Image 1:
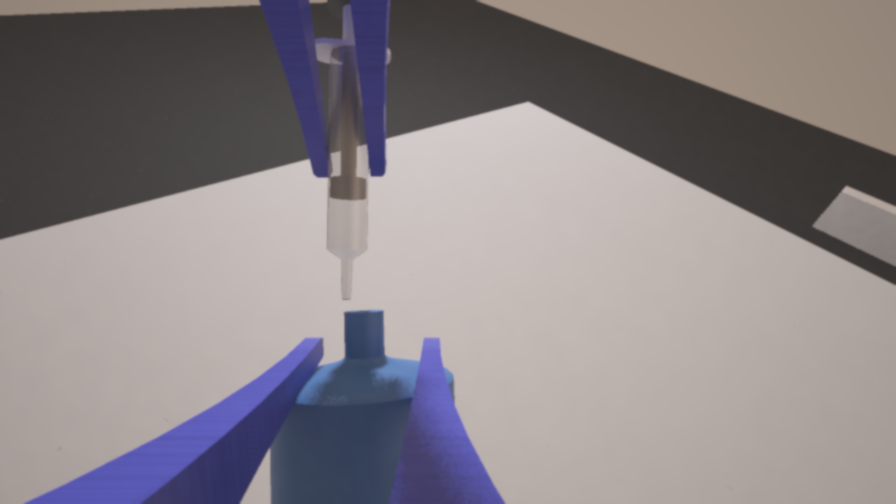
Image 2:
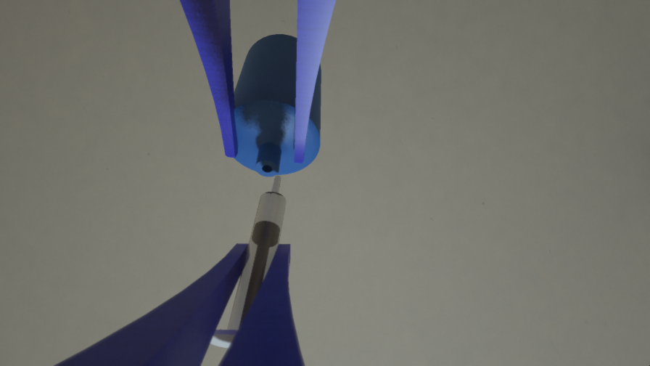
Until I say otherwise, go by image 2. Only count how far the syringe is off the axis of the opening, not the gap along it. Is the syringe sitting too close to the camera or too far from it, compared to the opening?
Too far

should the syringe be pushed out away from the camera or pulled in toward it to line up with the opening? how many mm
pulled in toward the camera, 1 mm

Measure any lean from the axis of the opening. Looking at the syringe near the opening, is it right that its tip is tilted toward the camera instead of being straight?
No

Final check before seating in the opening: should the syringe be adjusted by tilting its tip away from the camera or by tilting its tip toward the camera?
It should be adjusted by tilting its tip 2.4° toward the camera.

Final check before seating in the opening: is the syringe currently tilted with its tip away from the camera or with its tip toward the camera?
It is tilted with its tip 2.4° away from the camera.

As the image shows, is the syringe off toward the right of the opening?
Yes

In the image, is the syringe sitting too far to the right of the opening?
Yes

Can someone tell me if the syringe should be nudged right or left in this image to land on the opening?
It should be nudged left.

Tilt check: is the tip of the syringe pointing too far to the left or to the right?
right

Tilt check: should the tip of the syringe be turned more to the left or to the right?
left

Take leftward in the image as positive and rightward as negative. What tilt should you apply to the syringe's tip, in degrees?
3.1°
